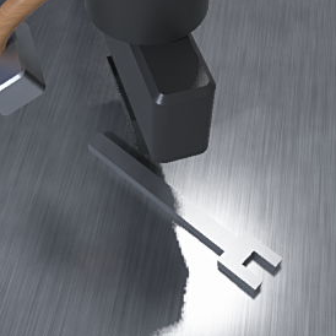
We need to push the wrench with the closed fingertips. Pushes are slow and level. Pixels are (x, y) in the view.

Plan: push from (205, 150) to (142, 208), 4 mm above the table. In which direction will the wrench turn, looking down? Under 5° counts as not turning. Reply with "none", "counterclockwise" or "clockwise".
counterclockwise
